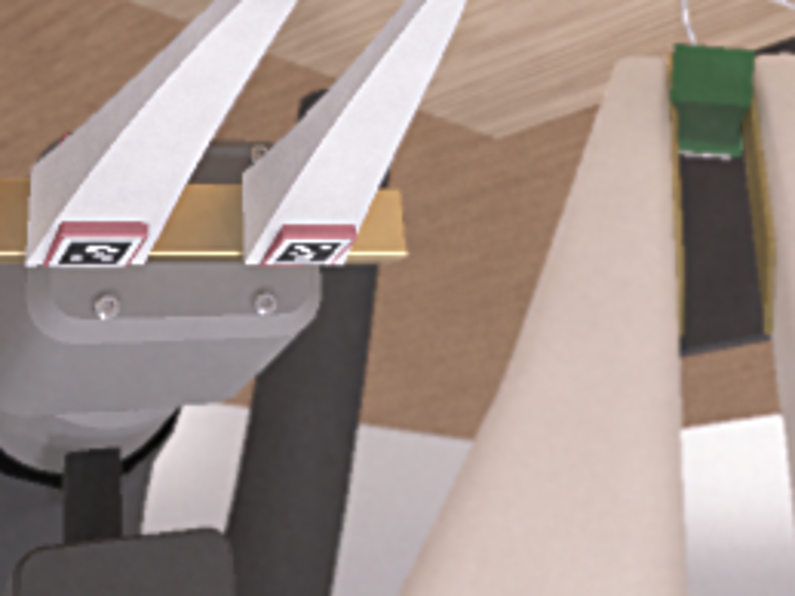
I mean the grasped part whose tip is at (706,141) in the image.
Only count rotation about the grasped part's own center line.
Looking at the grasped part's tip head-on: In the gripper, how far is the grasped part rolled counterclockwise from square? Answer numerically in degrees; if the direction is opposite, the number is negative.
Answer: 6
